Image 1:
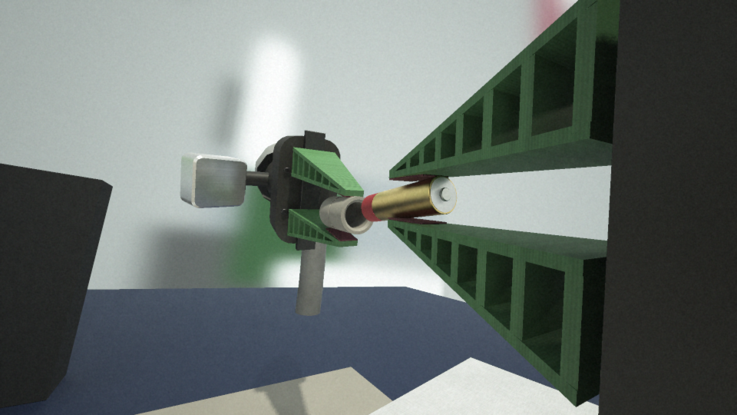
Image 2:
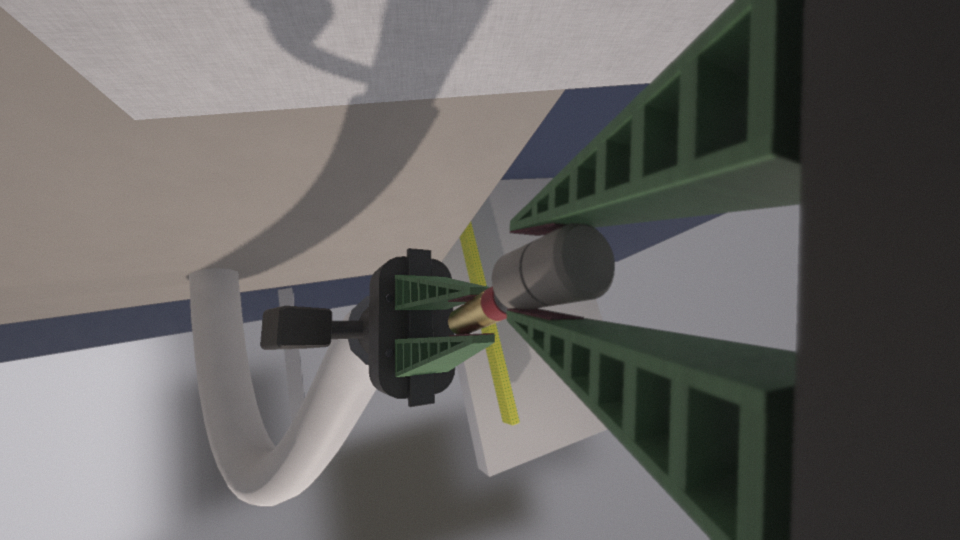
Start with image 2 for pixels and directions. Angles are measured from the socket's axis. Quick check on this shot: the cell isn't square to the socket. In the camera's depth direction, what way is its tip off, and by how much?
Away from the camera, 2°
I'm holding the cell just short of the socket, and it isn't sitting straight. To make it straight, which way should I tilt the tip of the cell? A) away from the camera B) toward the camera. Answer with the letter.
B
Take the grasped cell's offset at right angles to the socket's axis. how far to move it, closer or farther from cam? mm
closer, 1.3 mm
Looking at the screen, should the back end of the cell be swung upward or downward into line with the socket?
upward
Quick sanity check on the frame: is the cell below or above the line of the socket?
Below
